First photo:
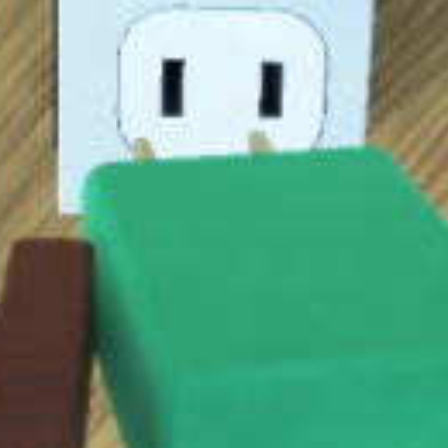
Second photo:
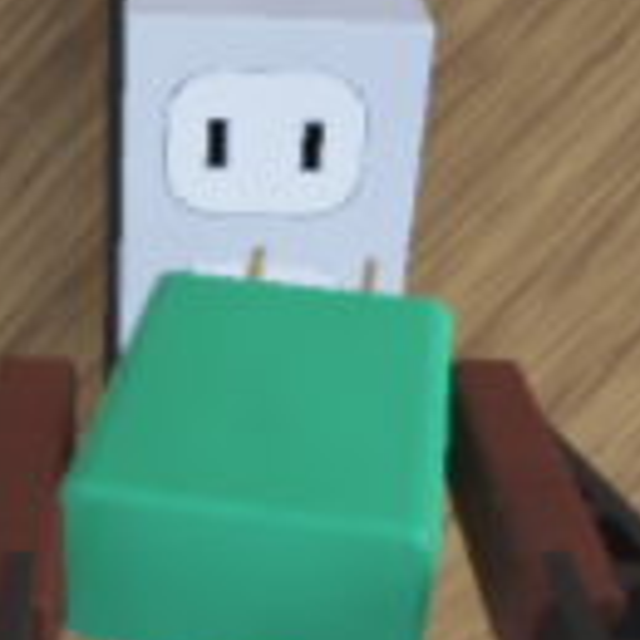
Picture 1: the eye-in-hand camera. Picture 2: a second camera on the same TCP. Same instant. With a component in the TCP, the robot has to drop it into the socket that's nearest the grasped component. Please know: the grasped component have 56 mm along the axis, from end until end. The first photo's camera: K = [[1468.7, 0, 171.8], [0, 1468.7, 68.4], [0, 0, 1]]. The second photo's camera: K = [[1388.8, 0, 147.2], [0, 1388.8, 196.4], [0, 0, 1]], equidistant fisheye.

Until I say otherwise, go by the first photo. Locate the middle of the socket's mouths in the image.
(222, 89)
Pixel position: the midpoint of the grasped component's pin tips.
(196, 159)
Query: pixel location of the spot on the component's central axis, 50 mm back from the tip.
(337, 415)
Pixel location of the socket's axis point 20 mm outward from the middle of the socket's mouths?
(227, 141)
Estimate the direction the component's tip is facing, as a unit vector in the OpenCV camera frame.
[-0.20, -0.34, 0.92]
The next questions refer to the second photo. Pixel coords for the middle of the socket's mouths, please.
(264, 145)
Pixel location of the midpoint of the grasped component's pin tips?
(314, 275)
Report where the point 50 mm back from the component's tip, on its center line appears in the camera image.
(250, 545)
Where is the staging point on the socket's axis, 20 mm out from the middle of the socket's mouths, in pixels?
(276, 217)
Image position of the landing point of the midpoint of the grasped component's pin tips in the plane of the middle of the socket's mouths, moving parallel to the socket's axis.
(291, 156)
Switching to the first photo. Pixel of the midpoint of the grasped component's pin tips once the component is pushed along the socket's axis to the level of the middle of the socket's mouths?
(193, 77)
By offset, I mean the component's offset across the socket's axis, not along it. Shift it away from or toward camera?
Away
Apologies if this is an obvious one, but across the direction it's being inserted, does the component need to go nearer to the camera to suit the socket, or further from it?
further
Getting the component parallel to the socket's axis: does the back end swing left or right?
Left
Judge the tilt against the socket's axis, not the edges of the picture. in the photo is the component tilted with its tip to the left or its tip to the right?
left
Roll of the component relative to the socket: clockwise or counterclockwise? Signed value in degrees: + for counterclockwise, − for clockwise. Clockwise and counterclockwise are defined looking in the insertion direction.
1
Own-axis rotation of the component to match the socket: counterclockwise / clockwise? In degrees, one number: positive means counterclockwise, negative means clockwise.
-1
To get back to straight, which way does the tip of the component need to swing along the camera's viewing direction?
Away from the camera
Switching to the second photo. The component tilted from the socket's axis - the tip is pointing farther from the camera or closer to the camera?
Farther
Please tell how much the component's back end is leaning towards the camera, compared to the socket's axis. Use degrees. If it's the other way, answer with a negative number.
6
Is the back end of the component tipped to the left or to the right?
left
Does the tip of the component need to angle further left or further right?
Further left
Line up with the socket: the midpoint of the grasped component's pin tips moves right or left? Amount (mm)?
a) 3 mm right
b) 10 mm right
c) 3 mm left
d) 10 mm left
c
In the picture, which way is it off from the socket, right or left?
right
